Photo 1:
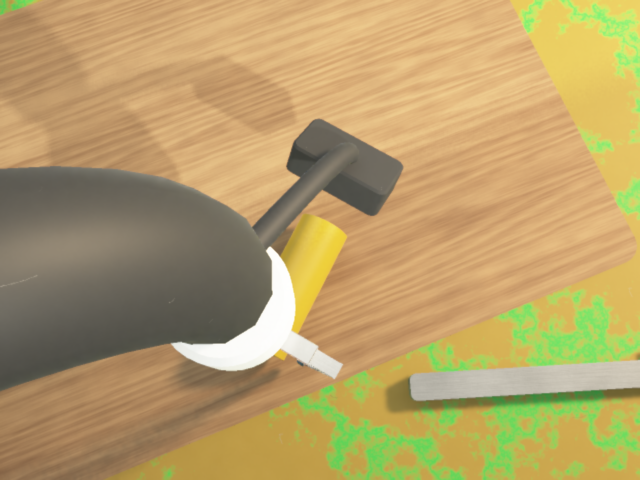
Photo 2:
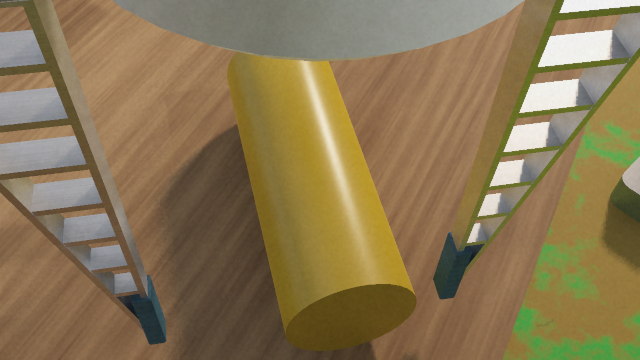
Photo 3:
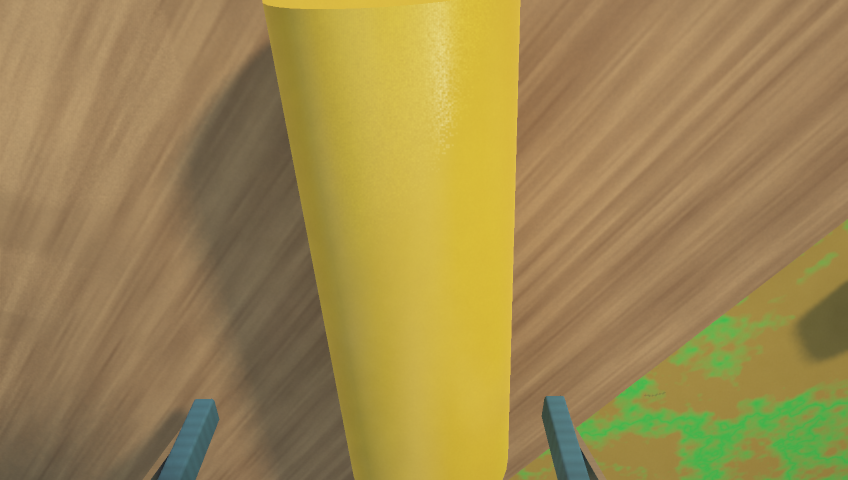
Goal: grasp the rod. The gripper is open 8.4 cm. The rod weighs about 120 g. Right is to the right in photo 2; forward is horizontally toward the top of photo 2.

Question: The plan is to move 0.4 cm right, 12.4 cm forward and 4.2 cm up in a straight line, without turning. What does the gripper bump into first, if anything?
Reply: Nothing
